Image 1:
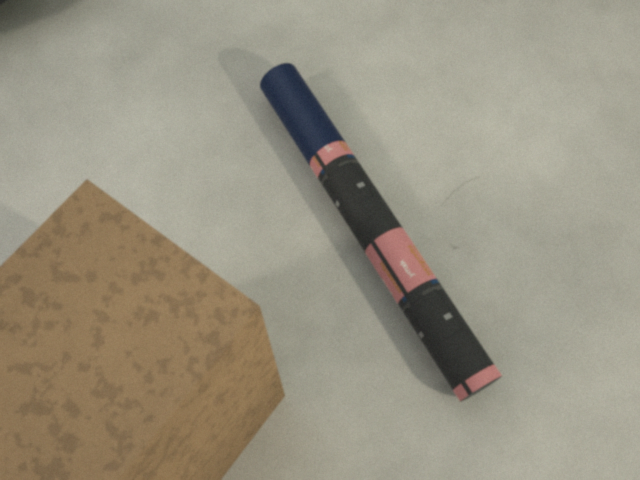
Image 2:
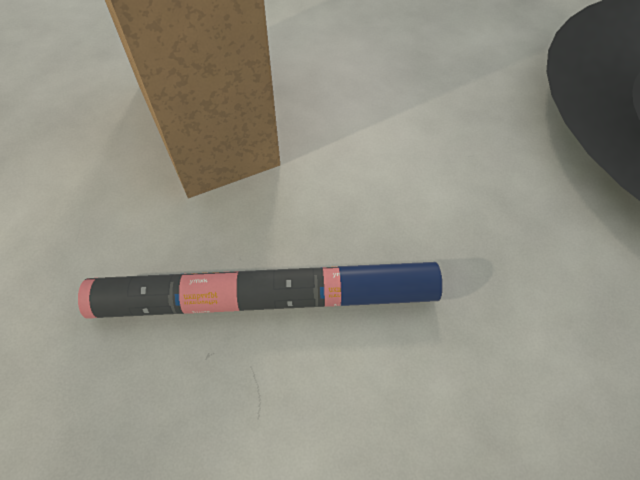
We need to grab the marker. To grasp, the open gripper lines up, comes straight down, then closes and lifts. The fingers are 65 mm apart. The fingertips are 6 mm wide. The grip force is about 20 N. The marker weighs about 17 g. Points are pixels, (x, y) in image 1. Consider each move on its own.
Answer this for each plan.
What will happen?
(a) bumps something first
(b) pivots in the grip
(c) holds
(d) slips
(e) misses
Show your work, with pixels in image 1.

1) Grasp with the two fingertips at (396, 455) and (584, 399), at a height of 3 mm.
Way in: clear.
Between the pads: nothing. They close 7 mm to the side of it.
Answer: e

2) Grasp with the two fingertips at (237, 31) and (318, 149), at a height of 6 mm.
Way in: a finger hits the marker at (328, 144).
Answer: a

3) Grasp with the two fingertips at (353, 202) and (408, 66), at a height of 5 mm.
Way in: a finger hits the marker at (363, 197).
Answer: a
